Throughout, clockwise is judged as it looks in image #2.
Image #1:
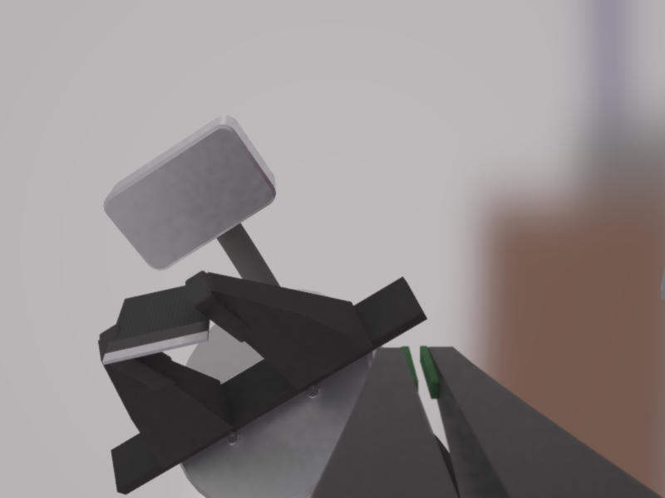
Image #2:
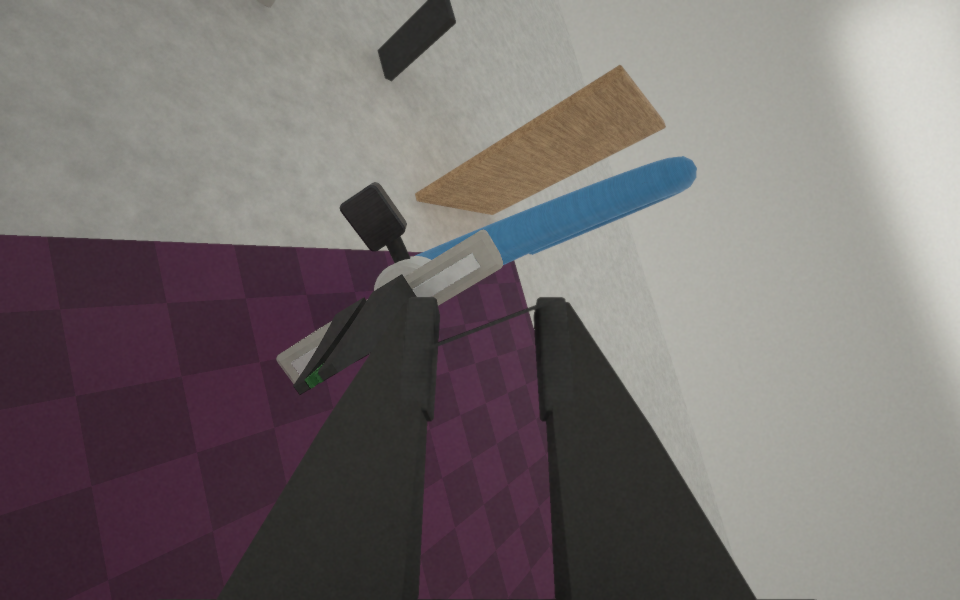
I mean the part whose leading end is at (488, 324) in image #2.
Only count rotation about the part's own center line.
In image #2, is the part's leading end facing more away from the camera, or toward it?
Away
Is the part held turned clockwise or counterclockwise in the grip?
Counterclockwise
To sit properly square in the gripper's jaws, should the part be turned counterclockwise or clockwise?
Clockwise
